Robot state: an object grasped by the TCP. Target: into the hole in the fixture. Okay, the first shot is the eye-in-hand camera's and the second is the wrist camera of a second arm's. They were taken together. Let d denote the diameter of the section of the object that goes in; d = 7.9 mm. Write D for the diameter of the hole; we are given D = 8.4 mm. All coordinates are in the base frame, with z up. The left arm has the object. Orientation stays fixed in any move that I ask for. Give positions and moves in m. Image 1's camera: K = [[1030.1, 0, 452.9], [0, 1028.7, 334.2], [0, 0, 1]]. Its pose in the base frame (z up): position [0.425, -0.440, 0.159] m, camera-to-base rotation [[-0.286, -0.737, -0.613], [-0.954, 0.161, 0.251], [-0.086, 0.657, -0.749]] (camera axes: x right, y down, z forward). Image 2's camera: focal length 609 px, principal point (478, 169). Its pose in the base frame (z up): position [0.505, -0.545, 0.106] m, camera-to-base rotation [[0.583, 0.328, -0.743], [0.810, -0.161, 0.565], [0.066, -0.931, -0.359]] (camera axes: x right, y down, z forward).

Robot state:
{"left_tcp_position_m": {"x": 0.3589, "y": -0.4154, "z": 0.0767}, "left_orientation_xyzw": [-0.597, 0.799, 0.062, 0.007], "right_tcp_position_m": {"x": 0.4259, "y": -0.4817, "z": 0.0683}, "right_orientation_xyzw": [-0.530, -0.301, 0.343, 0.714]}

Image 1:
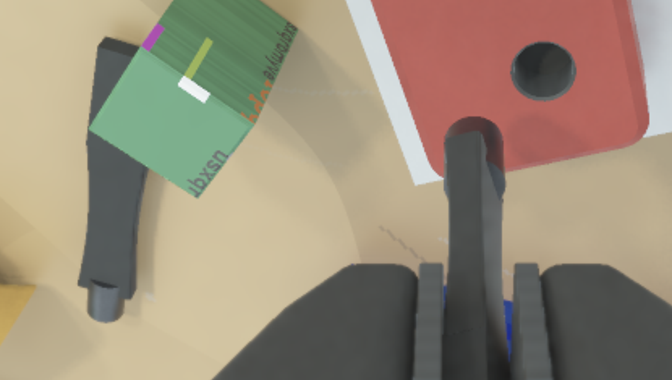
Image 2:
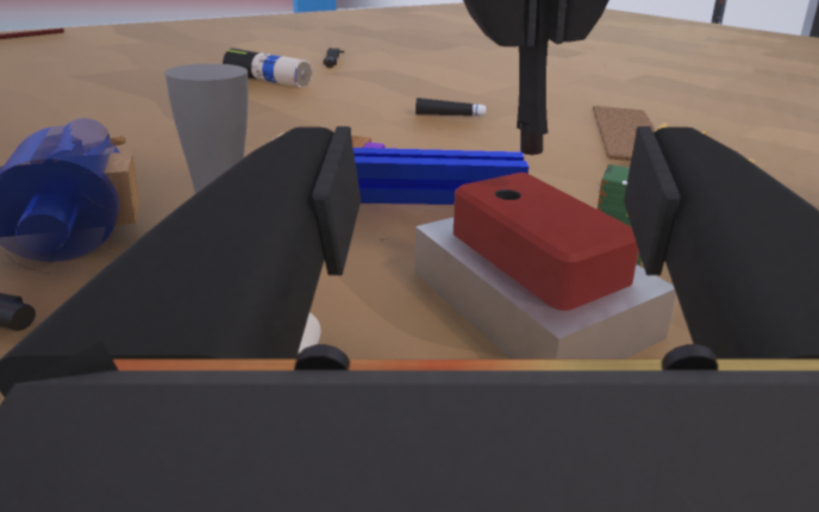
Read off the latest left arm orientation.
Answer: [-0.597, 0.799, 0.062, 0.007]
